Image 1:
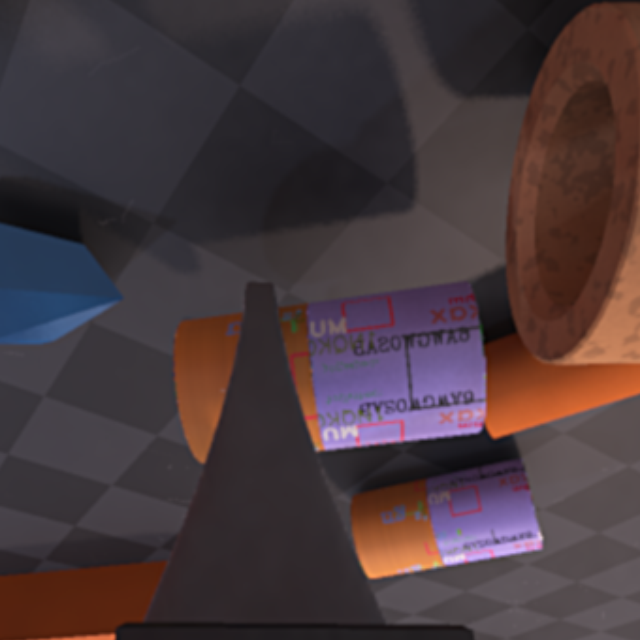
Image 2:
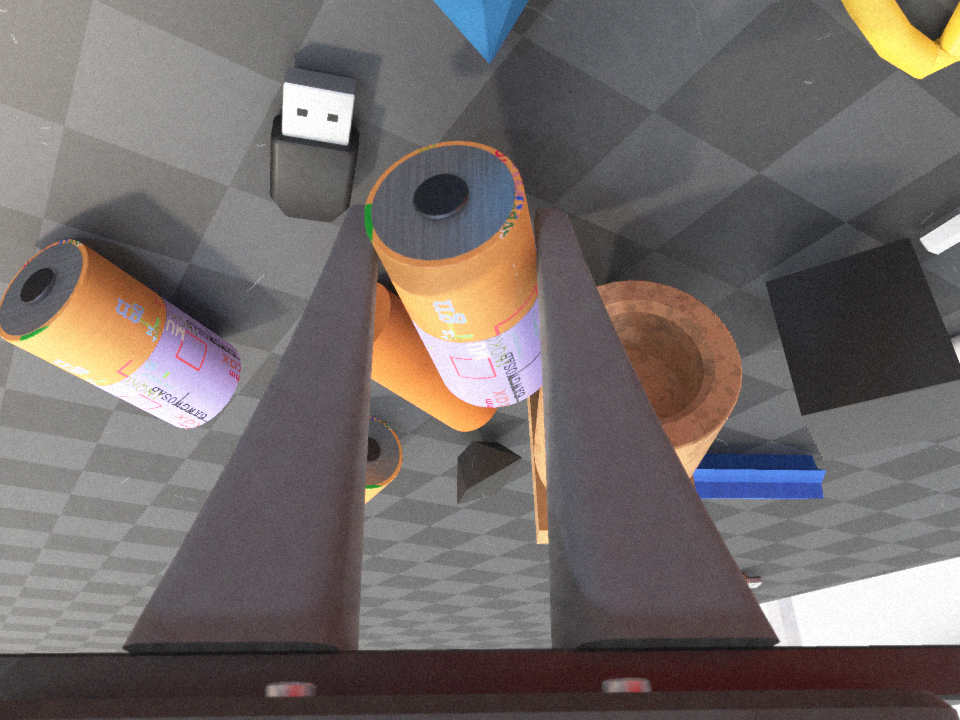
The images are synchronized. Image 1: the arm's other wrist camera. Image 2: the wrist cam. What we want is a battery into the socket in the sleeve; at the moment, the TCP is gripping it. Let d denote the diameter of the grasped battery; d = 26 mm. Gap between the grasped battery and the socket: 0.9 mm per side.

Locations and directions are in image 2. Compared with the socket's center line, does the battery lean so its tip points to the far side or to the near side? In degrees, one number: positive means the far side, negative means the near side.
2
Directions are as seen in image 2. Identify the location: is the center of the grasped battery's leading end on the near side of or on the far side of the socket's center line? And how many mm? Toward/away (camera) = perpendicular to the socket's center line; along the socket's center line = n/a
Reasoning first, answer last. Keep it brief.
Image 2: tip at (496, 353), socket at (642, 359)
Image 1: tip at (472, 357), socket at (558, 199)
Let g be the gap along the axis, d the offset away from image 2's camera, and s the offset to the right in image 2
s ≈ -31.2 mm
In image 2 it looks -8.4 mm out along the axis: 0.52 g + 0.84 d + 0.15 s = -8.4
In image 1 it looks 10.6 mm out along the axis: 0.93 g + 0.23 d - 0.27 s = 10.6
Solving: g = 4.1 mm, d = -6.9 mm
=> 6.9 mm to the near side
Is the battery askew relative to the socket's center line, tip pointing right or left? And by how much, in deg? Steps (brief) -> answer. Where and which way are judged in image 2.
Tip at (496, 353)
50 mm back along its center line: (442, 199)
If it were straight, that would be at (495, 194)
The difference has a component of 51.7 px left
At about 6.27 px/mm, that's 51.7 / 6.27 = 8.2 mm
Its back end leans asin(8.2 / 50) = 9° that way, so its tip points right
=> 9 degrees right
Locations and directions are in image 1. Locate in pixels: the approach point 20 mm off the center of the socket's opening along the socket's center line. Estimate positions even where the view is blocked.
(409, 201)
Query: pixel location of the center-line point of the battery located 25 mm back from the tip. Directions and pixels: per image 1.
(329, 375)
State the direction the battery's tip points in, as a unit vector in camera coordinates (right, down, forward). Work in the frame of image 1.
[0.99, -0.10, -0.13]
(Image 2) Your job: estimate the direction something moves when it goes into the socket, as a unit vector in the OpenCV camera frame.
[0.02, 0.50, 0.87]
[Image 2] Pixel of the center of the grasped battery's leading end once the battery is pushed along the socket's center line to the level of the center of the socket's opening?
(496, 362)
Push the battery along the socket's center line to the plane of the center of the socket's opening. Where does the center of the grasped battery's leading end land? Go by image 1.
(494, 357)
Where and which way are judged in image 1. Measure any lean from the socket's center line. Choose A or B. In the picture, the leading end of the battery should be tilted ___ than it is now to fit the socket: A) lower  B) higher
A
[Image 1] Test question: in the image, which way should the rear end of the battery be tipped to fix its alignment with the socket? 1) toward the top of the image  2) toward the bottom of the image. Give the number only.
1
